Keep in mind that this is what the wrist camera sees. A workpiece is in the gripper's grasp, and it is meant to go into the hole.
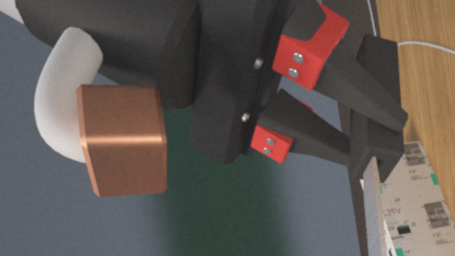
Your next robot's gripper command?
Swing the workpiece's back end 3 degrees left, pivoting on its tip. Shift the workpiece 2.8 mm right and 35.8 mm away from the camera. Then push it straight in.

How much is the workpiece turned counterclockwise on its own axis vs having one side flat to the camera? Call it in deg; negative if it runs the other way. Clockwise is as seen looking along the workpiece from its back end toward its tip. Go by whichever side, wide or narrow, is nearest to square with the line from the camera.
-21
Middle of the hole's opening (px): (376, 168)
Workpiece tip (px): (369, 165)
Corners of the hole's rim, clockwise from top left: (377, 159), (385, 160), (375, 176), (368, 175)
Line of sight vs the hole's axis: 56 degrees
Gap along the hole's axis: 23.0 mm
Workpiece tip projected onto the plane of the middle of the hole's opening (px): (368, 112)
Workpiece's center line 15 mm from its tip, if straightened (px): (370, 203)
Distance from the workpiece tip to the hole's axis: 35.9 mm
